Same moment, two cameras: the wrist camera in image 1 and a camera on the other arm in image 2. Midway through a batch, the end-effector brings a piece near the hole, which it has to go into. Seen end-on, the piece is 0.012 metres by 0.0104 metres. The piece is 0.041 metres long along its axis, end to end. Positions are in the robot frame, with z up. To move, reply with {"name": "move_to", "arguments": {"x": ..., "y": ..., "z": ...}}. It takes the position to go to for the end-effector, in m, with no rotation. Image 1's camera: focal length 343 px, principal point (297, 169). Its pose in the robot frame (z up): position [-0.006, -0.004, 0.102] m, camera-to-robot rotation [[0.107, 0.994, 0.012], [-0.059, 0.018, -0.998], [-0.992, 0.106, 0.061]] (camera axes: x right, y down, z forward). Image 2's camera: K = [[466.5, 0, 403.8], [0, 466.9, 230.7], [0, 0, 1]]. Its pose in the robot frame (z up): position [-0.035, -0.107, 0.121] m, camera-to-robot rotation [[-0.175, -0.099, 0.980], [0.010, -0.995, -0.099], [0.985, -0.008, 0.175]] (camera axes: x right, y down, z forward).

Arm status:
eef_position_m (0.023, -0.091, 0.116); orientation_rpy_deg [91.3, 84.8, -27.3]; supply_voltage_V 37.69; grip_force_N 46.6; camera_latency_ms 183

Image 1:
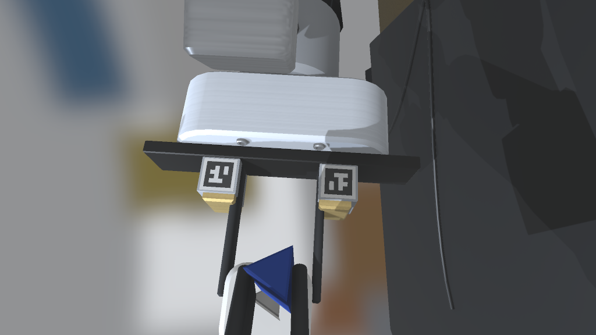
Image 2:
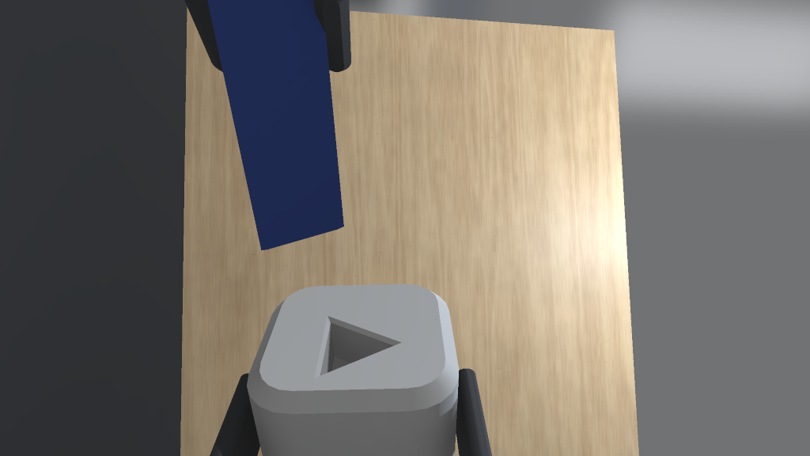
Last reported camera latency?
183 ms
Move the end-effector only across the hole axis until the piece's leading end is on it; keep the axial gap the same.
{"name": "move_to", "arguments": {"x": 0.024, "y": -0.090, "z": 0.122}}
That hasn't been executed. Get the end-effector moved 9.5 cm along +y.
{"name": "move_to", "arguments": {"x": 0.023, "y": 0.004, "z": 0.116}}
